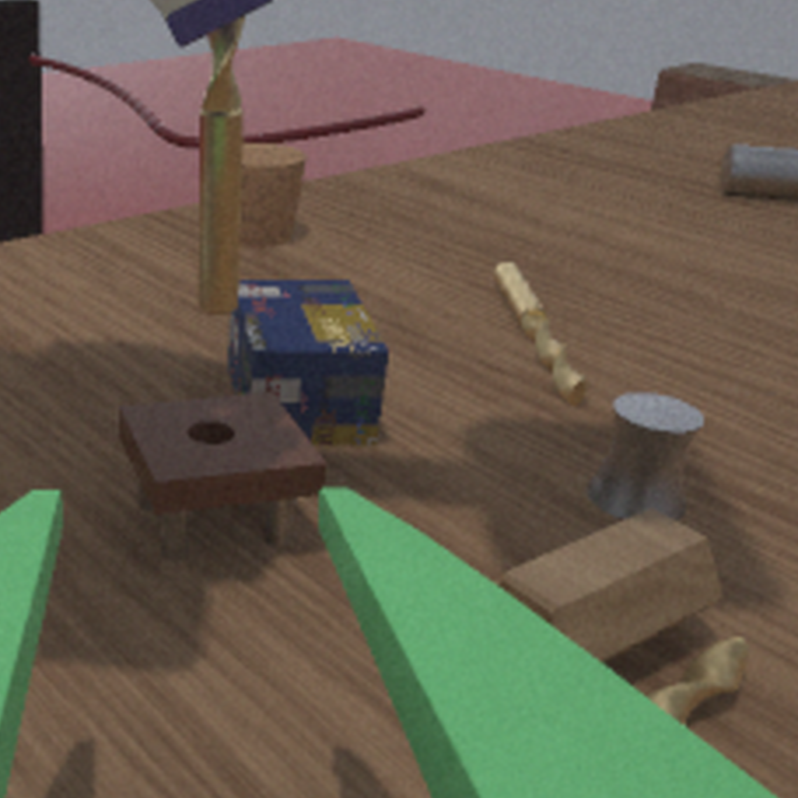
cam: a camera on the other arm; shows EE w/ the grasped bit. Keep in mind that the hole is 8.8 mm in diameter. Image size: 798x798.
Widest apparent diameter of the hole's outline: 48 px
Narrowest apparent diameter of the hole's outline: 23 px
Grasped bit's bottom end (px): [218, 308]
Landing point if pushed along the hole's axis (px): [211, 431]
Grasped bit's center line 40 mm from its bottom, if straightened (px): [231, 75]
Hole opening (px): [211, 432]
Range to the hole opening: 20.4 cm

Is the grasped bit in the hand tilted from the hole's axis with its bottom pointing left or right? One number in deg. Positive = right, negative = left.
2

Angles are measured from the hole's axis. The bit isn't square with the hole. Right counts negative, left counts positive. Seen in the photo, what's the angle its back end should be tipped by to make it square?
-2°

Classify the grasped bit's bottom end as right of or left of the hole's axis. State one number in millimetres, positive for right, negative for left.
0.0
